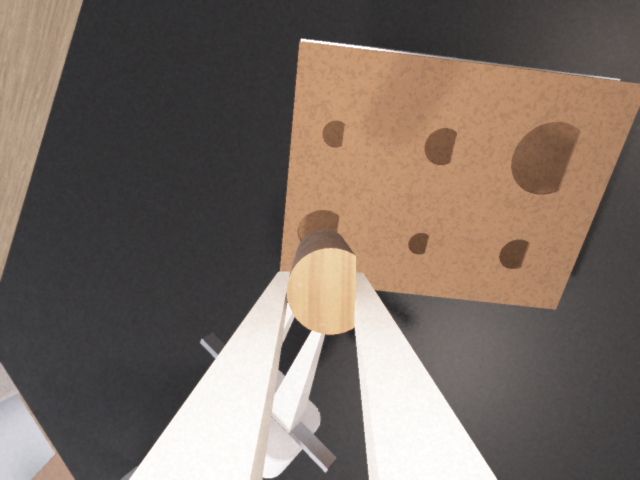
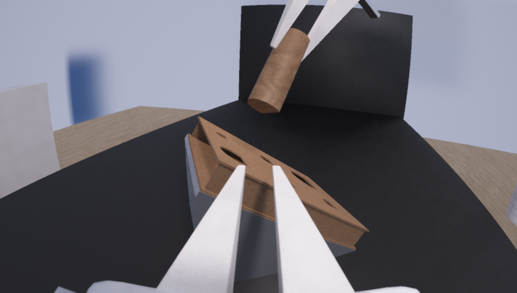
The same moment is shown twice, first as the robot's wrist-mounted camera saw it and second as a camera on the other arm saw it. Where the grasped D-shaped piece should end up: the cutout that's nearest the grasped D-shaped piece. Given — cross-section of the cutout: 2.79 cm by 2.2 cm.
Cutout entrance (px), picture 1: (323, 233)
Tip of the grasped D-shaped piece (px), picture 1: (324, 258)
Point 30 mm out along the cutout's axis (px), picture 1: (322, 256)
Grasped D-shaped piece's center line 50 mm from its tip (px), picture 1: (327, 277)
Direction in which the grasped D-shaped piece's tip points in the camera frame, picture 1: [-0.02, -0.10, 0.99]
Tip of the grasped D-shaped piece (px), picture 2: (263, 107)
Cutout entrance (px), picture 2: (236, 156)
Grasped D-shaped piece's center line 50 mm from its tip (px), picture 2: (286, 57)
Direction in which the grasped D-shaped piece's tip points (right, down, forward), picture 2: [-0.40, 0.90, -0.19]
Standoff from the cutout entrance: 42.8 mm
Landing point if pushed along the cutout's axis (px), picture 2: (234, 153)
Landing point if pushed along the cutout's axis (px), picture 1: (324, 223)
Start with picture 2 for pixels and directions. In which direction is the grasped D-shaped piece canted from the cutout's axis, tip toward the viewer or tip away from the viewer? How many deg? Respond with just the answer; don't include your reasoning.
Toward, 18 degrees
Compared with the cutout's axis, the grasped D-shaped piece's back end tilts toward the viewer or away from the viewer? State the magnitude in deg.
Away, 18 degrees
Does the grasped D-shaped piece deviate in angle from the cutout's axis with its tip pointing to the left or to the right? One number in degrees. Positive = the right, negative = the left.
7
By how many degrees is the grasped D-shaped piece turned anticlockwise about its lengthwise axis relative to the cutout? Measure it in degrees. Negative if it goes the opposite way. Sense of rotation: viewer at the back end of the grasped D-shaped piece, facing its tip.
6
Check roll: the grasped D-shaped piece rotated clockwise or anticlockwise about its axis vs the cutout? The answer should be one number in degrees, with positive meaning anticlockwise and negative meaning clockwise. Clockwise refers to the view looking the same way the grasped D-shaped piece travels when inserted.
6
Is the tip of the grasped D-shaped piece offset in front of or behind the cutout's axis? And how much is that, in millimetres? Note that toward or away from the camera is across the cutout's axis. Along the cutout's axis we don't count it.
Behind, 5.7 mm
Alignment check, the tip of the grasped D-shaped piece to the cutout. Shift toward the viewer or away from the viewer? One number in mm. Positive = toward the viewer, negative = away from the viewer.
5.7
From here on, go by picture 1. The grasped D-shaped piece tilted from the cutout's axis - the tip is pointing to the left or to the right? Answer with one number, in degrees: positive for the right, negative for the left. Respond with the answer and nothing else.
-2
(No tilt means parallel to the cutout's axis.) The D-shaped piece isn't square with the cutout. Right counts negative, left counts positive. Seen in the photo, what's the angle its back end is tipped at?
-2°
